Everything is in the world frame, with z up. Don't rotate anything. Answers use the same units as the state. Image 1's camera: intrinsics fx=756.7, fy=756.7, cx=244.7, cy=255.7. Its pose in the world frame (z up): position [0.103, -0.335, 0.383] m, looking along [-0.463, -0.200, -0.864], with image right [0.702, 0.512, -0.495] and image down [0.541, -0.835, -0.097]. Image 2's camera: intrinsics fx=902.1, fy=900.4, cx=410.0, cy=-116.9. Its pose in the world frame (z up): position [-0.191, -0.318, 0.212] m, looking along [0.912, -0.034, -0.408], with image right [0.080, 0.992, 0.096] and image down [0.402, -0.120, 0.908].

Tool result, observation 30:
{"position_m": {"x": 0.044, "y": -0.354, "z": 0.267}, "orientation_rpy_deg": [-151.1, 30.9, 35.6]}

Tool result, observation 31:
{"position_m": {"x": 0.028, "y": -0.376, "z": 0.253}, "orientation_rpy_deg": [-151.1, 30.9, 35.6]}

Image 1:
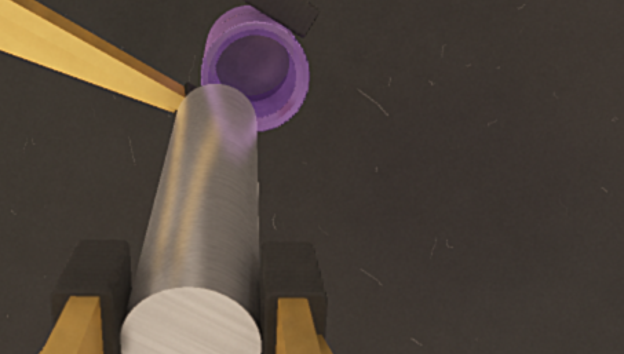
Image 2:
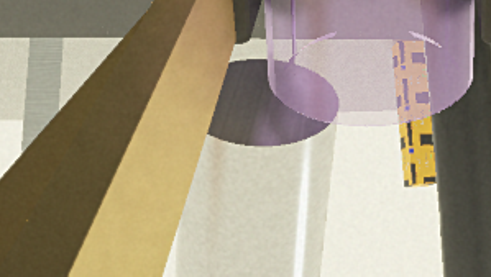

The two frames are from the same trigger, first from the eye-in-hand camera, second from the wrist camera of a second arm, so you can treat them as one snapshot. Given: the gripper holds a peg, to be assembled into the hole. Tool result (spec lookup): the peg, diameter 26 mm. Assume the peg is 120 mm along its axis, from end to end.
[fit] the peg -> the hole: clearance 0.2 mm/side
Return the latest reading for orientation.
[-151.1, 30.9, 35.6]
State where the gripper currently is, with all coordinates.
{"x": 0.028, "y": -0.376, "z": 0.253}
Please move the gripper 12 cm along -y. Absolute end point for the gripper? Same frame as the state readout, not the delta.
{"x": 0.028, "y": -0.496, "z": 0.253}
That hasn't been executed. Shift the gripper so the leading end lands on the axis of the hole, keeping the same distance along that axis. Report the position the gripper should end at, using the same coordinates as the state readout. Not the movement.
{"x": 0.032, "y": -0.358, "z": 0.252}
